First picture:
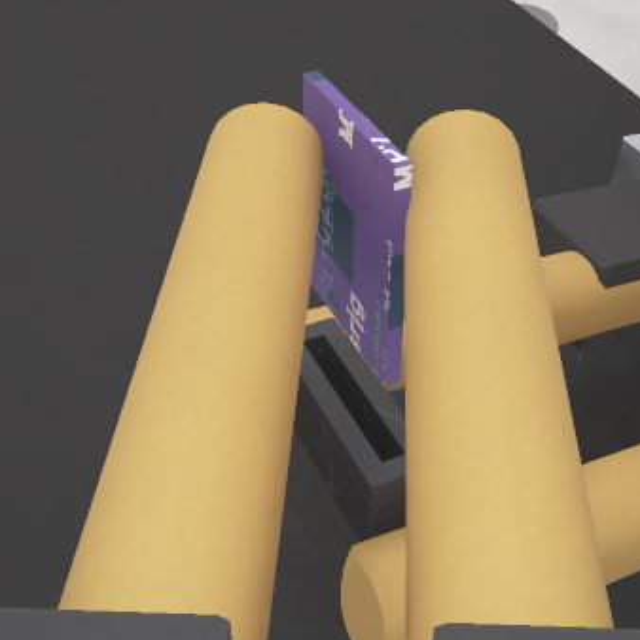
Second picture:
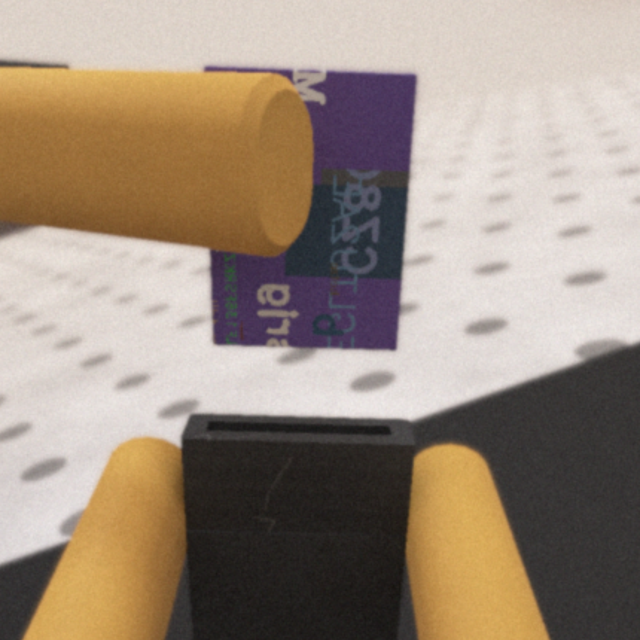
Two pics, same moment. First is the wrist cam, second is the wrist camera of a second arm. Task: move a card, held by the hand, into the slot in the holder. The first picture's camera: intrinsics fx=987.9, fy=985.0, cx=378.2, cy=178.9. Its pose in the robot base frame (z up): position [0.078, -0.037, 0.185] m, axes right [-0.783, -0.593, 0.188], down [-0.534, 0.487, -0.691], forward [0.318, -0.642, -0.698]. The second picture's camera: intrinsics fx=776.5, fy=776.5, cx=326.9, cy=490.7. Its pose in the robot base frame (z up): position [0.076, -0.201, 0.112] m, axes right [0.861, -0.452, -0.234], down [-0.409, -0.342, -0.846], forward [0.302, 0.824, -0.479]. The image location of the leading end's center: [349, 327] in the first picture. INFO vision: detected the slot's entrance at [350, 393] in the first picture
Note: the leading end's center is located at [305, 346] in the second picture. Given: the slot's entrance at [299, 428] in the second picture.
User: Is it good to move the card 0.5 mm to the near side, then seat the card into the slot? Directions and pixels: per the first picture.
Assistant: Yes. It's already straight, so go ahead.
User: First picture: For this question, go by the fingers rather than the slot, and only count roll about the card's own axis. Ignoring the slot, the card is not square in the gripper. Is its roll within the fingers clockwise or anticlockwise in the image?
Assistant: Anticlockwise
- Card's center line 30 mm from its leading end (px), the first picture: [353, 128]
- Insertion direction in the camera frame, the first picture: [-0.03, 0.84, 0.54]
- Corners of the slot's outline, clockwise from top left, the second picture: [208, 421], [389, 426], [391, 435], [205, 430]
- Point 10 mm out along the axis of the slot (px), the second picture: [300, 358]
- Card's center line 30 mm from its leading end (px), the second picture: [310, 89]
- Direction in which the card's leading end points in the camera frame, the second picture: [-0.03, 0.89, 0.45]
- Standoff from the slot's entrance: 11.6 mm
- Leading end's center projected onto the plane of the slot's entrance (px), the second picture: [303, 428]
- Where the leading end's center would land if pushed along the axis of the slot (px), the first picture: [348, 390]
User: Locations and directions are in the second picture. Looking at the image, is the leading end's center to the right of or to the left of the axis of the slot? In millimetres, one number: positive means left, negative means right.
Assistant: -0.6
